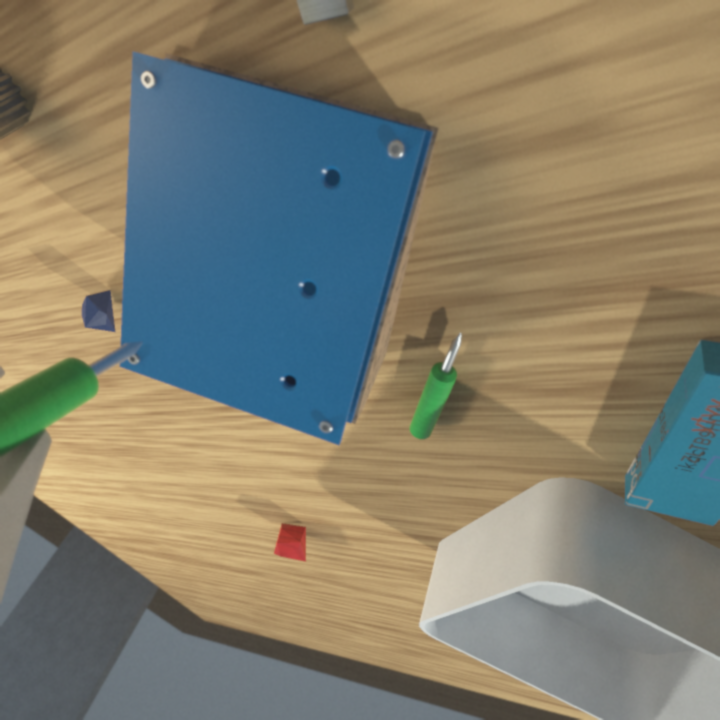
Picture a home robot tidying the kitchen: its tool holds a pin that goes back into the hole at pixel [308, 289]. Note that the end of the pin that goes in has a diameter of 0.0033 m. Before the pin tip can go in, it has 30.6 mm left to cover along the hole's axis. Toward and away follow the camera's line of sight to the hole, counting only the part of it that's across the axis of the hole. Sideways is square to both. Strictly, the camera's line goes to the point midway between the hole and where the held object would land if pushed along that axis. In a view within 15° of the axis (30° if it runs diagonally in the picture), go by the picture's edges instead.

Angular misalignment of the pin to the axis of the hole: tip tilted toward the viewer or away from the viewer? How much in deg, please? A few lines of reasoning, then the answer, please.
If it were straight, the pin would be seen about 42° from end-on
It's seen about 42° from end-on
Its back end leans 42 - 42 = 0°
Answer: 0°

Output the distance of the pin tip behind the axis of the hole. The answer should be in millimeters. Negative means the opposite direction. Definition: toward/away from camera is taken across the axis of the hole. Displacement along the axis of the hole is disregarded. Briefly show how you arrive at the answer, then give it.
Tip at (142, 342), hole at (308, 289)
Gap along the axis ≈ 30.6 mm
Pushed straight in, it lands at (203, 306)
Its miss has a component of 96.1 px away from the viewer
Scale that way ≈ 2.95 px/mm
Offset = 96.1 / 2.95 = 32.6 mm
Answer: 32.6

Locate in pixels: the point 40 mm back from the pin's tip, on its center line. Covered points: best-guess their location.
(10, 418)

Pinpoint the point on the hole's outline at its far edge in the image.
(302, 292)

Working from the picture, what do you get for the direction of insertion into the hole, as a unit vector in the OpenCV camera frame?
[0.25, -0.38, 0.89]

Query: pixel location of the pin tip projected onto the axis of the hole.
(264, 324)

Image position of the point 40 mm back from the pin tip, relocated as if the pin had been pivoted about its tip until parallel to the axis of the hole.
(10, 418)
